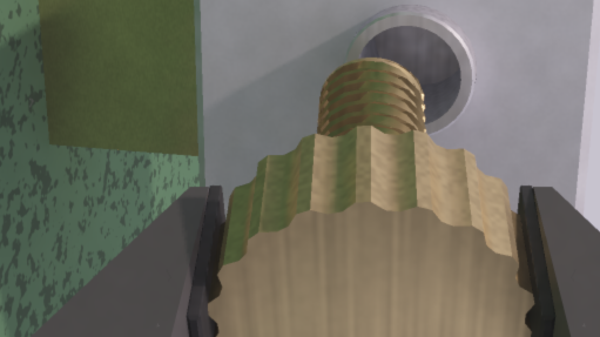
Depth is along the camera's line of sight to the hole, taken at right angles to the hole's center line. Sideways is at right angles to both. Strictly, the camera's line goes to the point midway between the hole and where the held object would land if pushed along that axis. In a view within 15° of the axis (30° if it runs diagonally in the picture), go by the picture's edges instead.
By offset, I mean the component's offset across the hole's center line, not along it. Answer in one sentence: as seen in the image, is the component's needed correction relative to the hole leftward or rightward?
Its needed correction is rightward.
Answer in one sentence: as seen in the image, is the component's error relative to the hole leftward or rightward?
Its error is leftward.
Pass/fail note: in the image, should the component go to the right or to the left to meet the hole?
To the right
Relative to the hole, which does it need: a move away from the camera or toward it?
toward
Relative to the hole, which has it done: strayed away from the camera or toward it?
away
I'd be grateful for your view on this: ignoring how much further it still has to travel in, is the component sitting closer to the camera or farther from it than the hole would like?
farther
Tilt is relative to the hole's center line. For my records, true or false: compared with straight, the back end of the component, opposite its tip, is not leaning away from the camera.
False
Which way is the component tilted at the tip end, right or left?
Left
